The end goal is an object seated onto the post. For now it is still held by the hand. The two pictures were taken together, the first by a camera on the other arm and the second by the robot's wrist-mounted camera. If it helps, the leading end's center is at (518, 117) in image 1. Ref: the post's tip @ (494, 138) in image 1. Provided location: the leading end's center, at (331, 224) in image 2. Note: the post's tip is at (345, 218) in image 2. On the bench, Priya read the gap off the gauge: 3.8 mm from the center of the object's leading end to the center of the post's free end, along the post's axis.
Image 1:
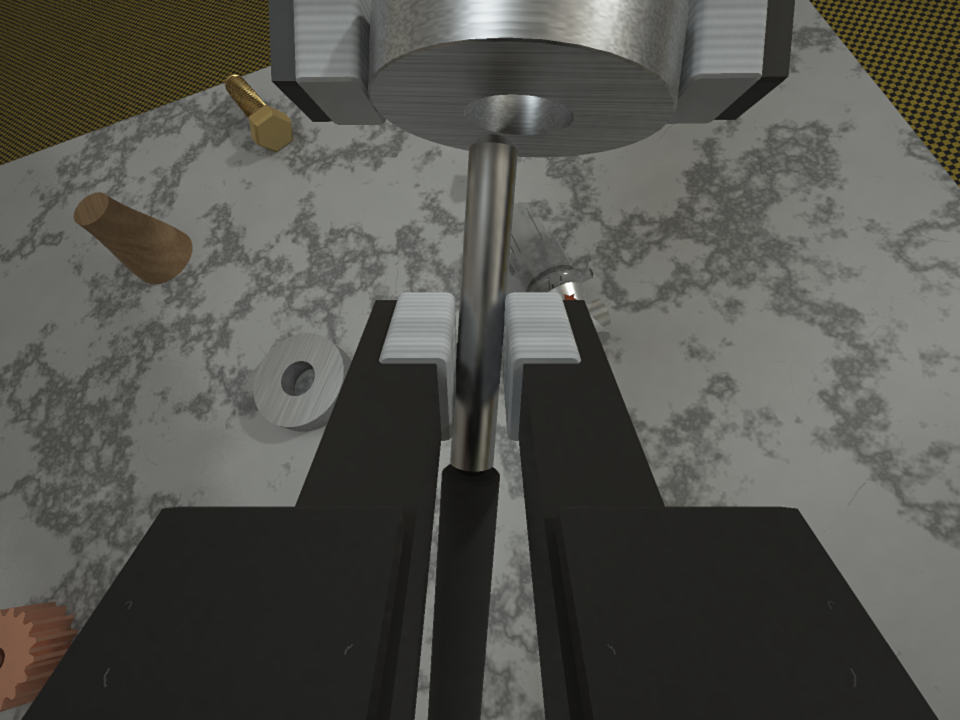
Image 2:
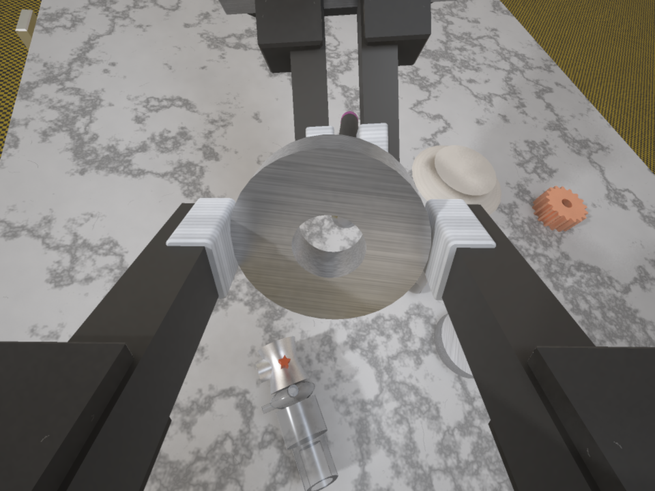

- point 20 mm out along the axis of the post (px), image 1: (502, 15)
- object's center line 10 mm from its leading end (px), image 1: (523, 55)
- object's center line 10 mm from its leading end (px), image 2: (329, 242)
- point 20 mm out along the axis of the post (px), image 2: (344, 255)
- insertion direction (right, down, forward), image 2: [0.07, -0.54, 0.84]
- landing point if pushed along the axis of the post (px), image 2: (332, 218)
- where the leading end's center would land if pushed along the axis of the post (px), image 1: (516, 140)
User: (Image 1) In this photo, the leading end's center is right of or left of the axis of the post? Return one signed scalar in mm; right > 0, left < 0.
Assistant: +4.1
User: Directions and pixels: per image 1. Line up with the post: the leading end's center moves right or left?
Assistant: left
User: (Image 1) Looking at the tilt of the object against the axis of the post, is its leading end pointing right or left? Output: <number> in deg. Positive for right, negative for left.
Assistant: 0
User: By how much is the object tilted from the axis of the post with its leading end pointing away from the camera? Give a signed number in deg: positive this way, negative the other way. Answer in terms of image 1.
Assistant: 0
